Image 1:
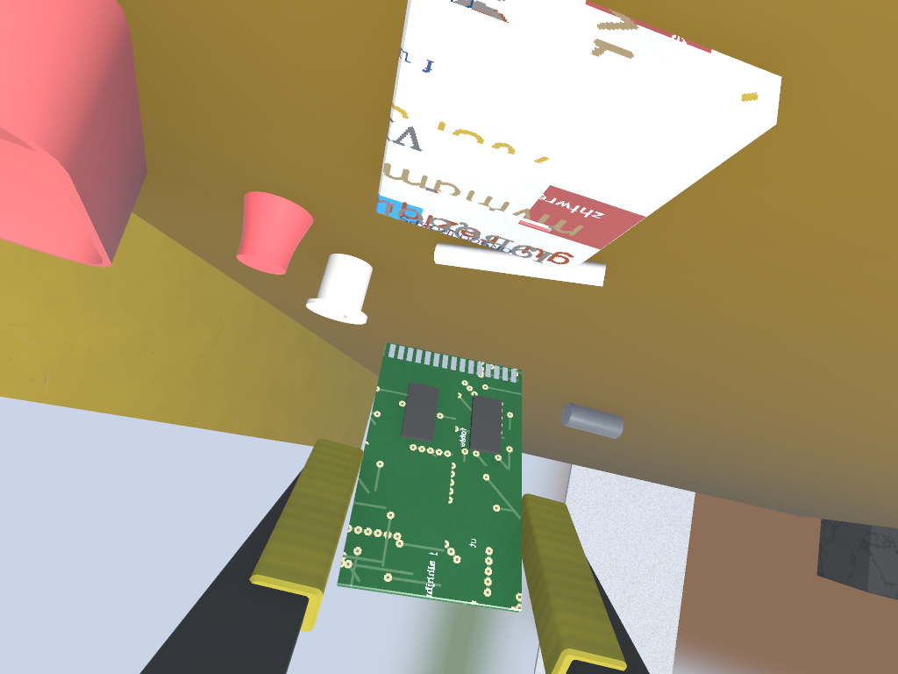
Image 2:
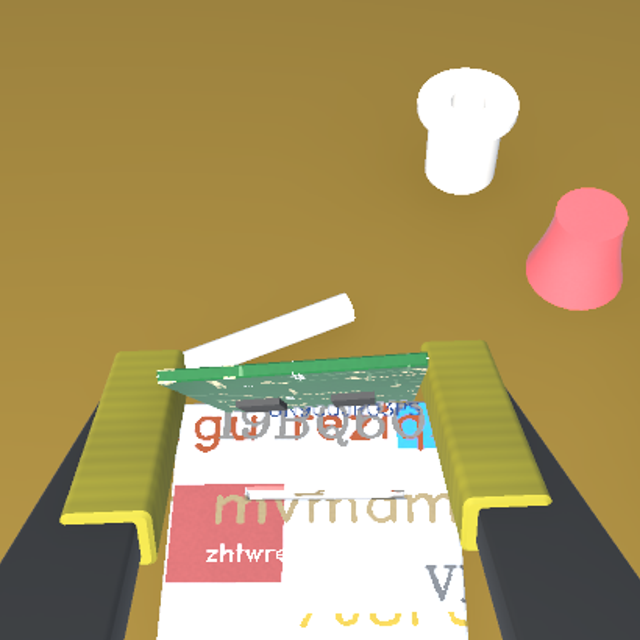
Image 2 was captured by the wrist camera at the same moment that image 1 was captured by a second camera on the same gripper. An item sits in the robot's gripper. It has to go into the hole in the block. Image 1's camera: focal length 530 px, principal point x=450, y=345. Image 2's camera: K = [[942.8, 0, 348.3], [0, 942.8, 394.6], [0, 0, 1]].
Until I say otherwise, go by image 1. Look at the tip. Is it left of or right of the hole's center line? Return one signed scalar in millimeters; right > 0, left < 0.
0.1

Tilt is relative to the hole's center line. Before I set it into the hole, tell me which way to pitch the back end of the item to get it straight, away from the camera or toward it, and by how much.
Away from the camera by 26°

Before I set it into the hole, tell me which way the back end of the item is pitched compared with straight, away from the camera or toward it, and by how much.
Toward the camera by 26°

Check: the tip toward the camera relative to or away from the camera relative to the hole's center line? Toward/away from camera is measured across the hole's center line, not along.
Toward

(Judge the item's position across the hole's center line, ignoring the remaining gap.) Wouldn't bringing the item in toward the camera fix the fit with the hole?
No

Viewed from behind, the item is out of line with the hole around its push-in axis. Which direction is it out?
Counterclockwise
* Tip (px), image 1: x=454, y=357
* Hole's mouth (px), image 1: x=488, y=210
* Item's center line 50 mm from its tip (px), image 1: x=430, y=593
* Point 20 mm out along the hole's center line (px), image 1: x=470, y=286
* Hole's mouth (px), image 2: x=325, y=493
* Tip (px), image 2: x=320, y=402
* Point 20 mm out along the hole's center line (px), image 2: x=322, y=446
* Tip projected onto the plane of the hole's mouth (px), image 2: x=326, y=497
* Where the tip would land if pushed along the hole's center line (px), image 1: x=489, y=208
